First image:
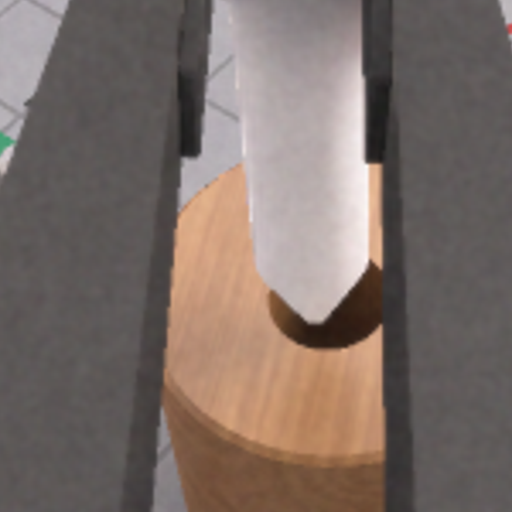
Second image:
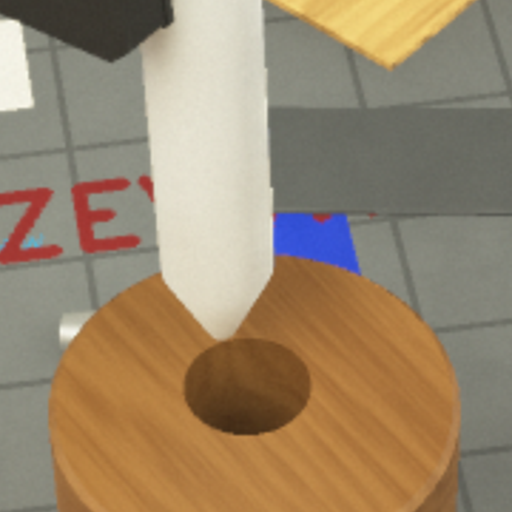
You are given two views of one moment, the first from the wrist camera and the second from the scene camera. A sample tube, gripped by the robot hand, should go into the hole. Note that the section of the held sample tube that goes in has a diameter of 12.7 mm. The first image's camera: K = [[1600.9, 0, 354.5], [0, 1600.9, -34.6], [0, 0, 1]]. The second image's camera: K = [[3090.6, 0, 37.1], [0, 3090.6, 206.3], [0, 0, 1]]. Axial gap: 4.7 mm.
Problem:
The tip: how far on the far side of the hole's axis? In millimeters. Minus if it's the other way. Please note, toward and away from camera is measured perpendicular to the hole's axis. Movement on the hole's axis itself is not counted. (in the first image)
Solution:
-5.0

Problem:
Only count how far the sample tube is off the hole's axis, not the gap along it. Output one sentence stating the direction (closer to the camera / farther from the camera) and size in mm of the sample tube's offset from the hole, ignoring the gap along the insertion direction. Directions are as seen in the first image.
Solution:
The sample tube is 5.0 mm closer to the camera.

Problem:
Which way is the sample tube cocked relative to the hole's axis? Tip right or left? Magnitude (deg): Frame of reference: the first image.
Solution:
1.3° left
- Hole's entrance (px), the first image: [329, 297]
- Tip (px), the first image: [315, 311]
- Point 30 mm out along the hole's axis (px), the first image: [314, 133]
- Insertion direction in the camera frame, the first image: [0.04, 0.72, 0.69]
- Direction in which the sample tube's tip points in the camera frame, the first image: [0.02, 0.72, 0.69]
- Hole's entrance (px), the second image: [247, 386]
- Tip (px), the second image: [221, 329]
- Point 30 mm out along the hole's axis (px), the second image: [240, 204]
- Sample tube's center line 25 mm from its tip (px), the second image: [211, 179]
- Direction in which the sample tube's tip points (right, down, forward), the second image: [0.09, 0.68, 0.73]
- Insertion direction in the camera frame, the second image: [0.07, 0.69, 0.72]
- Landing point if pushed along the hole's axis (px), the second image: [223, 356]
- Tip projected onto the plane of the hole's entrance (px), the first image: [317, 334]

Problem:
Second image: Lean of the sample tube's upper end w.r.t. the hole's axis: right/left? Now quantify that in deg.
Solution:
0.9° left

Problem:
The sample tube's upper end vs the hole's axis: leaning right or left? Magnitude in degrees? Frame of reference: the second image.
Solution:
0.9° left
